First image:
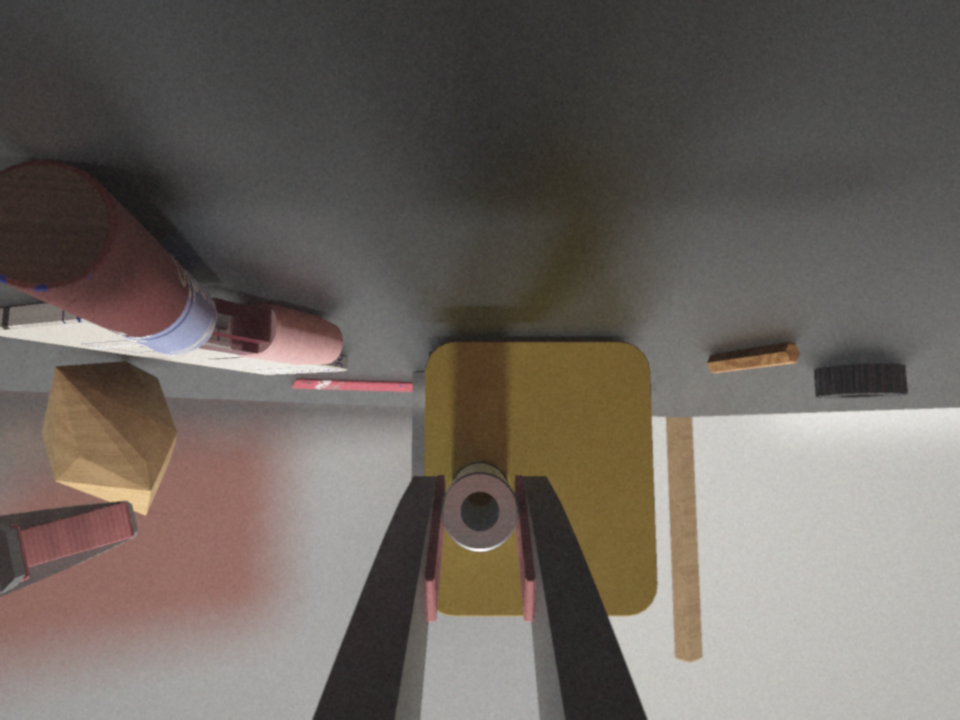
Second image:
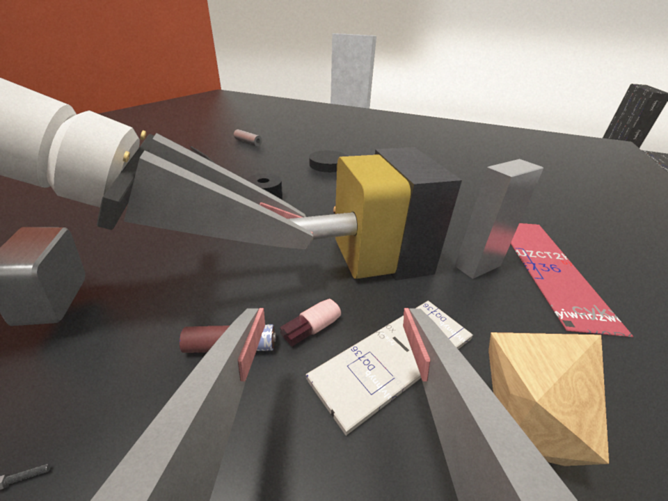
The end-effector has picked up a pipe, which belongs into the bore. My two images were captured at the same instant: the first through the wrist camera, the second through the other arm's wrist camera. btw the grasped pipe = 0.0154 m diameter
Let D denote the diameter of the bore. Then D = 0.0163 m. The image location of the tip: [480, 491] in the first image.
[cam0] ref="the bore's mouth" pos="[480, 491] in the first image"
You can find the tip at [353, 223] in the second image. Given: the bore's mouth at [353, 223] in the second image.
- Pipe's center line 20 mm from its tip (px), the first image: [480, 498]
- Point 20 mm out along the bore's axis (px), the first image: [480, 498]
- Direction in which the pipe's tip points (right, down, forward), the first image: [0.00, 0.13, 0.99]
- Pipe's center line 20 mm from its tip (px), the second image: [325, 226]
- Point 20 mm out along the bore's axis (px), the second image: [325, 226]
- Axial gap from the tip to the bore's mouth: 0.2 mm
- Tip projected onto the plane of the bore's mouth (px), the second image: [353, 223]
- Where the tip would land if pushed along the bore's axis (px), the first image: [480, 491]

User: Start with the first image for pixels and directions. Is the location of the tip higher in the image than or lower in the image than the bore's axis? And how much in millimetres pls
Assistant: Lower, 0.1 mm

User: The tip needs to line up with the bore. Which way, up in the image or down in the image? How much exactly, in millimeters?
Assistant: Up, 0.1 mm
